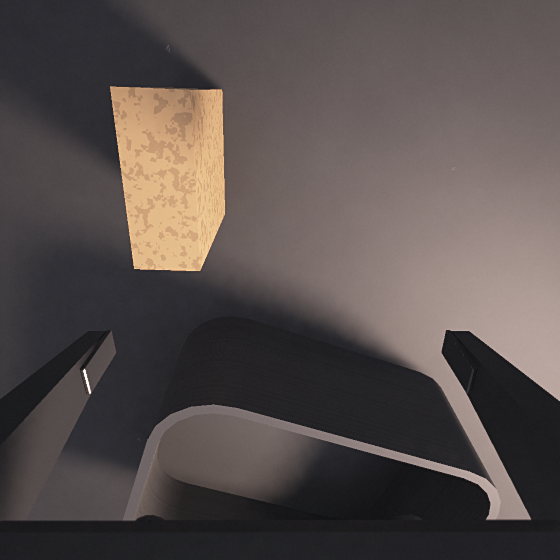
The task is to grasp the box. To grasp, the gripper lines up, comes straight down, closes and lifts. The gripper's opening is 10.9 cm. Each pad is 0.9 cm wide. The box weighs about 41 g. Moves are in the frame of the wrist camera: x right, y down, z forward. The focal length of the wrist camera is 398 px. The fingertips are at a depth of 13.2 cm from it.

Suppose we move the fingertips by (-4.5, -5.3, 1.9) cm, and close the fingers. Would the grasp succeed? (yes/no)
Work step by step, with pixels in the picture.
Open fingertips: (15, 192) and (304, 192)
Their height above the table: 8.9 cm
Way in: clear.
Between the pads: nothing. They close 0.3 cm short of it.
Answer: no
